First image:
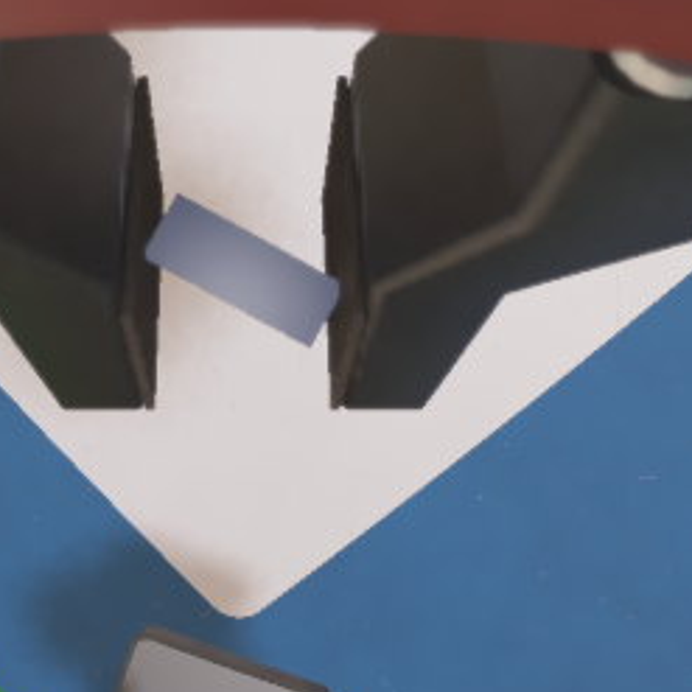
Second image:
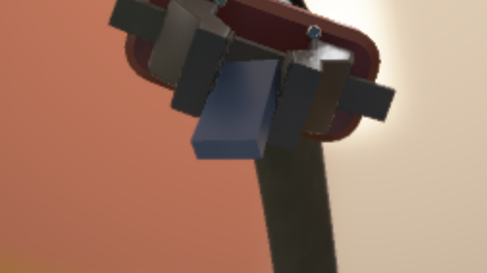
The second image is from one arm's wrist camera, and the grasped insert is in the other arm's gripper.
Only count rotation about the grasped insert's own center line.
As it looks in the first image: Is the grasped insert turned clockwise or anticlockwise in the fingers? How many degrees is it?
clockwise, 29 deg
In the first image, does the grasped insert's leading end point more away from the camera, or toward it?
away
